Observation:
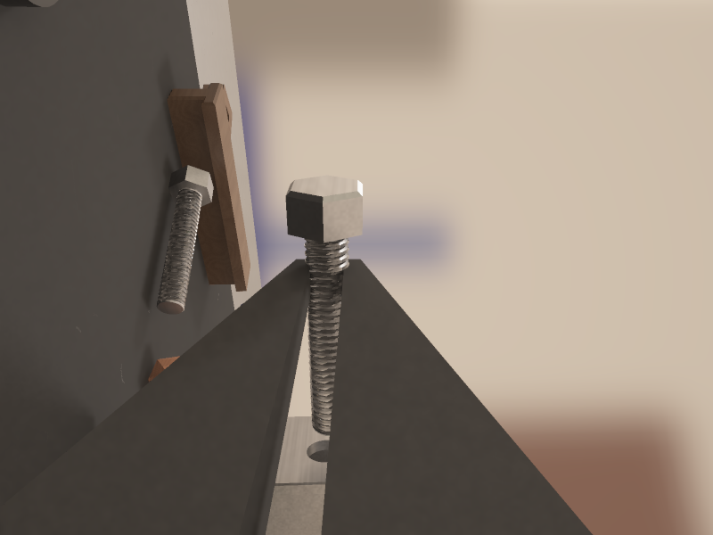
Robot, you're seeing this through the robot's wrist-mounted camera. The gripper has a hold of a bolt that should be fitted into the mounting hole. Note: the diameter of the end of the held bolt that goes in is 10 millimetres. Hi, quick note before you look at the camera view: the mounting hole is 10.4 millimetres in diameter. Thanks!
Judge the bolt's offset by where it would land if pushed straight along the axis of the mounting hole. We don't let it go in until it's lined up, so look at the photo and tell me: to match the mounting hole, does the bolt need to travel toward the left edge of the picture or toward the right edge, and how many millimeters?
Toward the left edge, 1.3 mm

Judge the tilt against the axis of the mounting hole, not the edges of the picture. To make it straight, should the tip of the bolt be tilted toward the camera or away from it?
The tip should be tilted 11° toward the camera.
